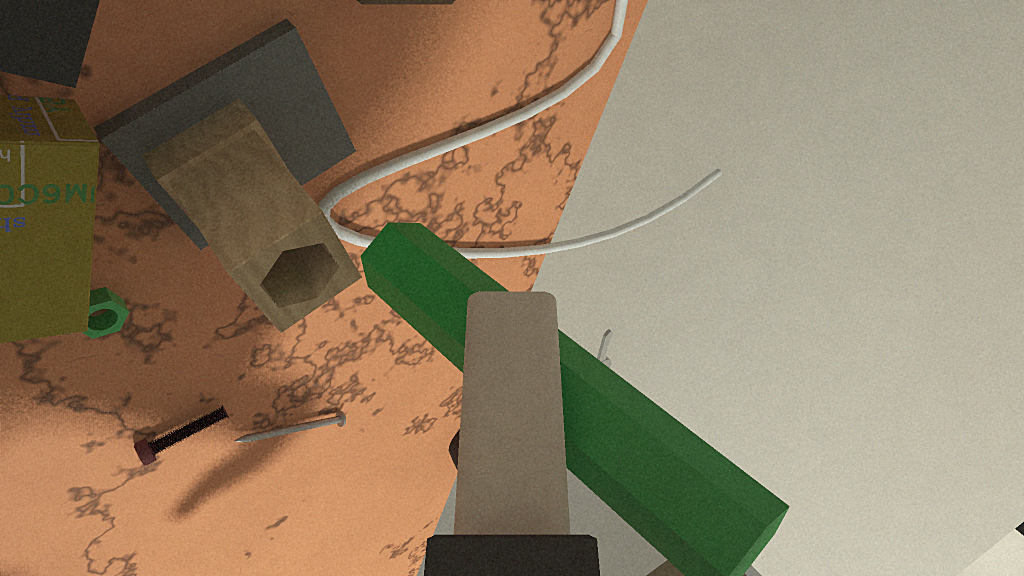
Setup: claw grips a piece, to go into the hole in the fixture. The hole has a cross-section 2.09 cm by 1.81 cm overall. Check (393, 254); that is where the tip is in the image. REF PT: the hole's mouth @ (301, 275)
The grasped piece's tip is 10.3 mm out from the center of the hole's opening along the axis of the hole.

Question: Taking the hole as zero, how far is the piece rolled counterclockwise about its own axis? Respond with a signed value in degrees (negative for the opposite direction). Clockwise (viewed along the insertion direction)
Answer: -13
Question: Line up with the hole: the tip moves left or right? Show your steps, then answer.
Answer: Tip at (393, 254), hole at (301, 275)
Gap along the axis ≈ 10.3 mm
Pushed straight in, it lands at (373, 231)
Its miss has a component of 84.4 px right
Scale that way ≈ 4.01 px/mm
Offset = 84.4 / 4.01 = 21.0 mm
Final answer: left
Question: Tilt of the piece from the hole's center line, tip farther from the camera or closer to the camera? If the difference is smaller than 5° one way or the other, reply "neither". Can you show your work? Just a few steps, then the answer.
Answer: If it were straight, the piece would be seen about 50° from end-on
It's seen about 48° from end-on
Its tail end leans 50 - 48 = 2° closer to the camera, so its tip points farther from the camera
Final answer: neither
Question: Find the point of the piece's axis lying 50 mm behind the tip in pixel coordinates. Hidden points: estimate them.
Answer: (531, 369)
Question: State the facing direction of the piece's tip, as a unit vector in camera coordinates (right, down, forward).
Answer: [-0.67, -0.51, 0.54]
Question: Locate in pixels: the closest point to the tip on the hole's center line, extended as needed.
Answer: (319, 301)
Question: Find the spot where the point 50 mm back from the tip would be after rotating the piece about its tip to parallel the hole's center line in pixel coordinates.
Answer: (514, 392)
